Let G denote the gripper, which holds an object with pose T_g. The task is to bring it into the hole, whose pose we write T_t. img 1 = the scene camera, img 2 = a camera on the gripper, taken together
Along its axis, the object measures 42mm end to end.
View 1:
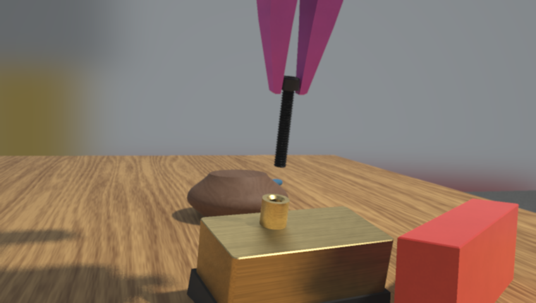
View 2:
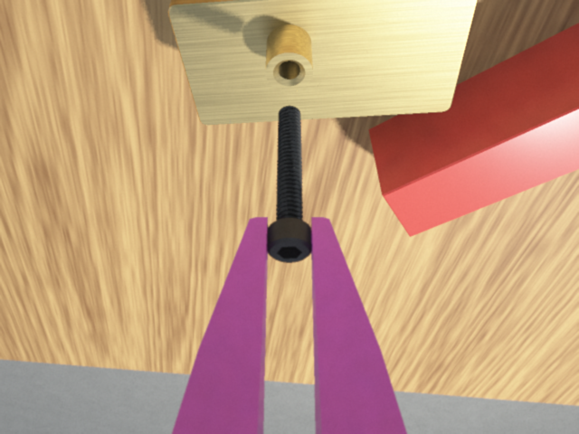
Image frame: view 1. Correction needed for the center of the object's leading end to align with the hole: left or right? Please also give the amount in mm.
0.0 mm
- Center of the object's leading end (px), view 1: [279, 166]
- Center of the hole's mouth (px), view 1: [275, 198]
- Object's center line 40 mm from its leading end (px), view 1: [289, 81]
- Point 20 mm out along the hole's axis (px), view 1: [280, 158]
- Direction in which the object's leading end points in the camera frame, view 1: [-0.10, 0.96, 0.27]
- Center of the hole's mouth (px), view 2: [289, 73]
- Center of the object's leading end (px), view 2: [289, 113]
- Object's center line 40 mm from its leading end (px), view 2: [289, 243]
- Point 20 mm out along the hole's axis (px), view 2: [289, 123]
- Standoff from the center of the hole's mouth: 16.4 mm
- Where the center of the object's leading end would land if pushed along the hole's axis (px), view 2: [289, 73]
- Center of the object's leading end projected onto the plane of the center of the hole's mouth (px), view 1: [275, 198]
